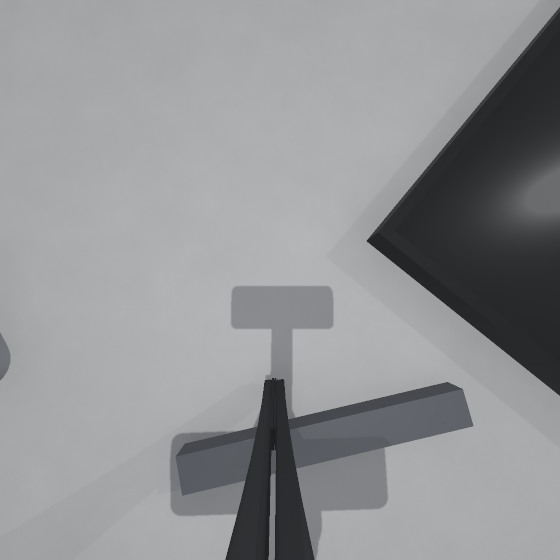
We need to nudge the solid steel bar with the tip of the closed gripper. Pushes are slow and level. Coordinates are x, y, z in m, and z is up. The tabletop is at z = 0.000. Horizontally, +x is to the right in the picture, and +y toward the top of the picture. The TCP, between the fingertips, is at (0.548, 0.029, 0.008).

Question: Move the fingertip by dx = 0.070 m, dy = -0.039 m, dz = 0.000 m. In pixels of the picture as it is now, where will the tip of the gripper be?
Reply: (384, 450)

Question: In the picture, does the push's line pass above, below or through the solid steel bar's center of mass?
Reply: Above it

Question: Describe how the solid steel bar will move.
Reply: It slides, and turns clockwise by about 15° (seen from above).
